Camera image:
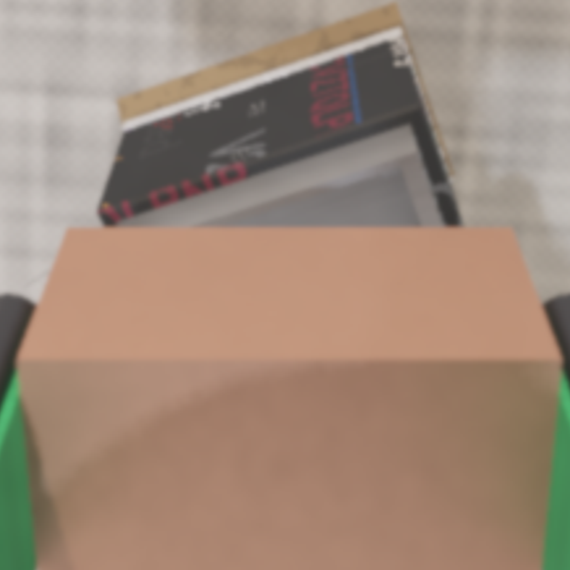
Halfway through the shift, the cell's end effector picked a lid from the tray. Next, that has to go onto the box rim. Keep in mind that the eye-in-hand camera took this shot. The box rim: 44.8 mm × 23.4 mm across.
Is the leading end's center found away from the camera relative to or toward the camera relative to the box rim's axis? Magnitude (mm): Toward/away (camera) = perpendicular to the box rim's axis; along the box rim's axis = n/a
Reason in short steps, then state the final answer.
Leading end at (289, 337), box rim at (288, 275)
Gap along the axis ≈ 28.3 mm
Pushed straight on, it lands at (289, 233)
Its miss has a component of 42.1 px toward the camera
Scale that way ≈ 6.49 px/mm
Offset = 42.1 / 6.49 = 6.5 mm
Answer: 6.5 mm toward
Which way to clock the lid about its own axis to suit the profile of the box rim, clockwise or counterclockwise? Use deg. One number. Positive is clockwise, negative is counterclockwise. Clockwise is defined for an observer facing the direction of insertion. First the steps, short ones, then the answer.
Across its leading end, its midline runs from (75, 337) to (502, 337)
Matched to the box rim, that would run from (92, 399) to (494, 272)
So it's rolled about 20° clockwise
Answer: -20
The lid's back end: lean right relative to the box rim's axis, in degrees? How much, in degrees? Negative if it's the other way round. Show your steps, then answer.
Leading end at (289, 337)
20 mm back along its center line: (289, 435)
If it were straight, that would be at (289, 435)
The difference has a component of 0.0 px left
At about 9.77 px/mm, that's 0.0 / 9.77 = 0.0 mm
Its back end leans asin(0.0 / 20) = 0° that way
Answer: 0
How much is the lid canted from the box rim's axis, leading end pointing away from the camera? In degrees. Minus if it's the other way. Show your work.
If it were straight, the lid would be seen about 30° from end-on
It's seen about 30° from end-on
Its back end leans 30 - 30 = 0°
Answer: 0
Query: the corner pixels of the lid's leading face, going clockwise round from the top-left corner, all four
(67, 226), (511, 226), (495, 440), (83, 440)
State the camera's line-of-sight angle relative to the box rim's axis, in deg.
27
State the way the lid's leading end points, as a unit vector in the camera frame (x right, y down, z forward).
[0.00, -0.40, 0.92]
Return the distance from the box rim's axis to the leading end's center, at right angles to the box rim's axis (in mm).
6.5
